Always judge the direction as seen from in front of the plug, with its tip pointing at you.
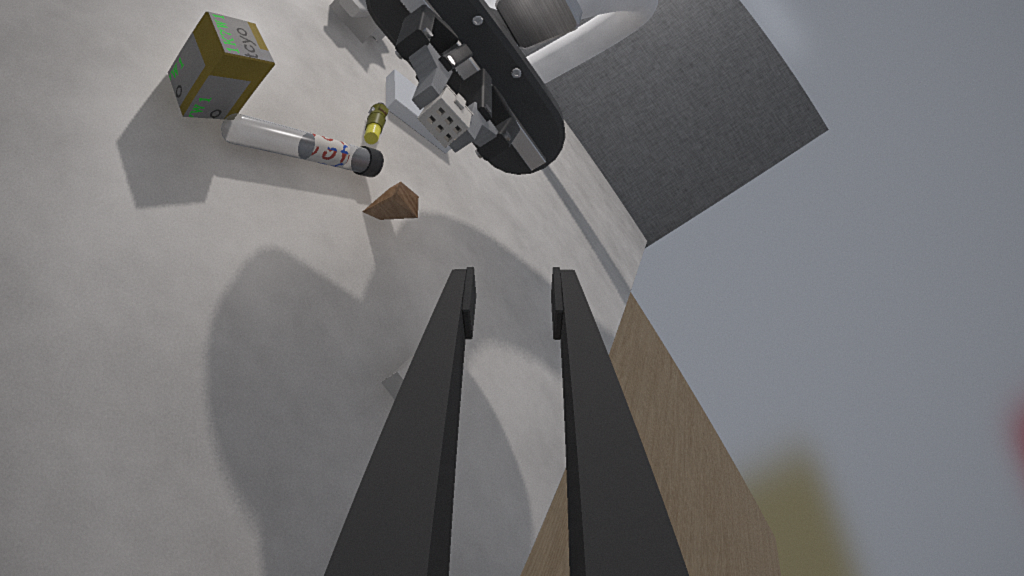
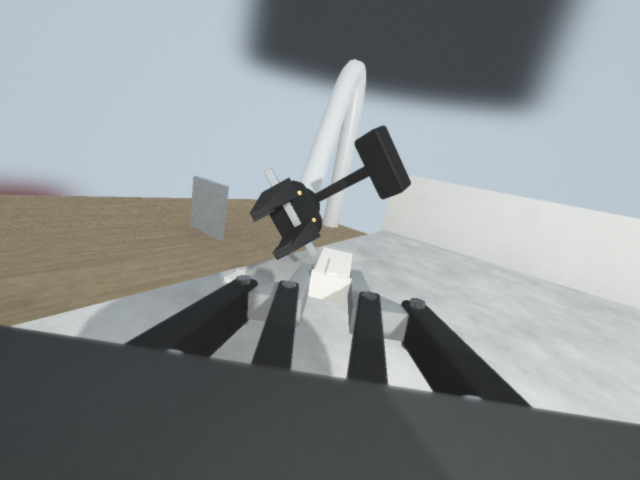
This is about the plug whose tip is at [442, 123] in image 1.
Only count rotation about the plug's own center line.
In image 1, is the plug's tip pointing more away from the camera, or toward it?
Toward
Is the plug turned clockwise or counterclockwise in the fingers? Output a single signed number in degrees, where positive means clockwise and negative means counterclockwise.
-5
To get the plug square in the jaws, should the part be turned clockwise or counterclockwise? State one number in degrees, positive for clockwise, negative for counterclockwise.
5
